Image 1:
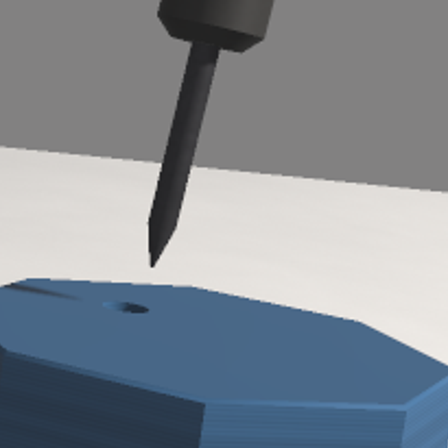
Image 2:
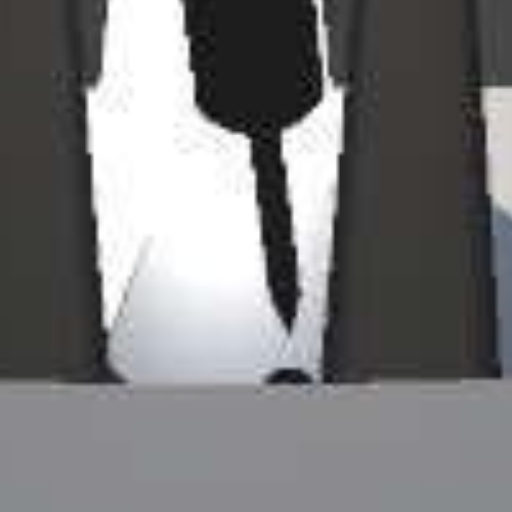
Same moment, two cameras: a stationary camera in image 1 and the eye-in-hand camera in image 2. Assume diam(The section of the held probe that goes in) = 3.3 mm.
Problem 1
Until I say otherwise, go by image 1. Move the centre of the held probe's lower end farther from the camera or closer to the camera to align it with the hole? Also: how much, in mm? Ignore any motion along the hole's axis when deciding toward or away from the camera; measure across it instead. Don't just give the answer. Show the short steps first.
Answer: Image 1: tip at (151, 267), hole at (125, 307)
Image 2: tip at (289, 333), hole at (289, 385)
Let g be the gap along the axis, d the offset away from image 1's camera, and s the offset to the right in image 1
s ≈ 2.3 mm
In image 1 it looks 4.9 mm out along the axis: 0.98 g + 0.2 d = 4.9
In image 2 it looks -0.1 mm across the axis (right is positive): -0.97 d - 0.23 s = -0.1
Solving: g = 5.1 mm, d = -0.4 mm
Answer: Farther, 0.4 mm

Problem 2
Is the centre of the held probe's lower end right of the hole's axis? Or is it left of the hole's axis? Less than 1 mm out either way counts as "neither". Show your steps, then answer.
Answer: Tip at (151, 267), hole at (125, 307)
Gap along the axis ≈ 5.1 mm
Pushed straight in, it lands at (145, 310)
Its miss has a component of 20.3 px right
Scale that way ≈ 8.88 px/mm
Offset = 20.3 / 8.88 = 2.3 mm
Answer: Right

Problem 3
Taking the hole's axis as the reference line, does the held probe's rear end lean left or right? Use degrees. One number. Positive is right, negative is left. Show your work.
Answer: Tip at (151, 267)
20 mm back along its center line: (193, 94)
If it were straight, that would be at (175, 92)
The difference has a component of 18.5 px right
At about 9.04 px/mm, that's 18.5 / 9.04 = 2.0 mm
Its rear end leans asin(2.0 / 20) = 6° that way, so its tip points left
Answer: 6

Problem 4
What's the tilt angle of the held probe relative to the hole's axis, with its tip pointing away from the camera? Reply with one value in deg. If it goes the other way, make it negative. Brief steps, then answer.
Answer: If it were straight, the held probe would be seen about 80° from end-on
It's seen about 86° from end-on
Its rear end leans 86 - 80 = 6° farther from the camera, so its tip points closer to the camera
Answer: -6
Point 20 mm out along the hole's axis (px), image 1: (149, 134)
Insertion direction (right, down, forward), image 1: [-0.11, 0.98, 0.18]
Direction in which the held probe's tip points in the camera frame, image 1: [-0.22, 0.97, 0.09]
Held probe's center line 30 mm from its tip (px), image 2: (257, 76)
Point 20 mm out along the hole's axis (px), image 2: (294, 232)
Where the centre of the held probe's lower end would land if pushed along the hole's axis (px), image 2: (288, 370)

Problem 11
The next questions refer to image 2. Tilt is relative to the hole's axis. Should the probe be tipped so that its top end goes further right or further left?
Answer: right

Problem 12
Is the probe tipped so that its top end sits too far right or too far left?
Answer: left
